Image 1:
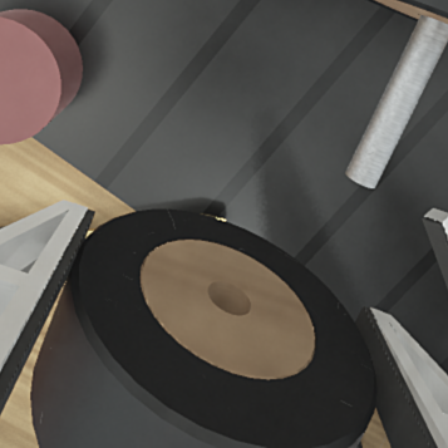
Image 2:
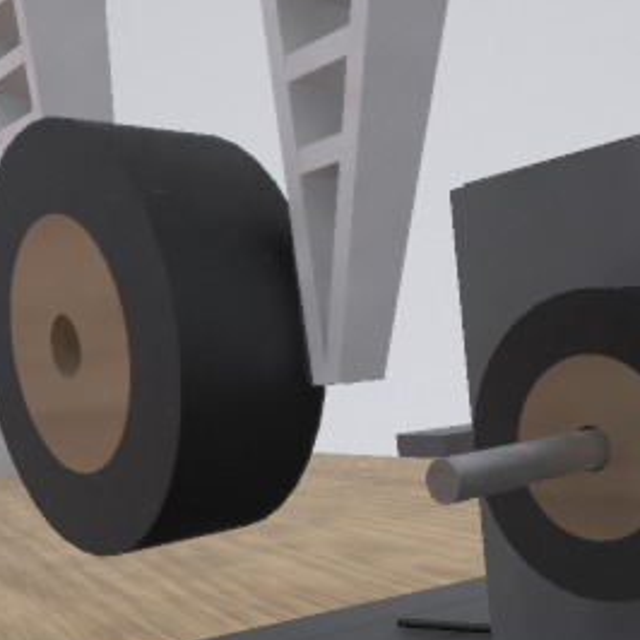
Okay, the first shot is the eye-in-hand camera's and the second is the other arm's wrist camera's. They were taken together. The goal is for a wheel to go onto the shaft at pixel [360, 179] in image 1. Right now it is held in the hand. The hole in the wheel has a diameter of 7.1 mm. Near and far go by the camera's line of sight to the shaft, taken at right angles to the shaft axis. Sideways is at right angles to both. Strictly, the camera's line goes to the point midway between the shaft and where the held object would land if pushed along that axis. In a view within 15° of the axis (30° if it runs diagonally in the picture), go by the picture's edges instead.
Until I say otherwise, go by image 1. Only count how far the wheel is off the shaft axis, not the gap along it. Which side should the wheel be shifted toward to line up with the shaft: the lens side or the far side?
the far side
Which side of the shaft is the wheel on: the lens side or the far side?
the lens side
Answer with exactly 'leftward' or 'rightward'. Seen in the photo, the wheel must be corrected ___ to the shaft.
rightward
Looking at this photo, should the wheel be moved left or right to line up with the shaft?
It should be moved right.
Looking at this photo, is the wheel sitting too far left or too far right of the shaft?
It's sitting too far left.
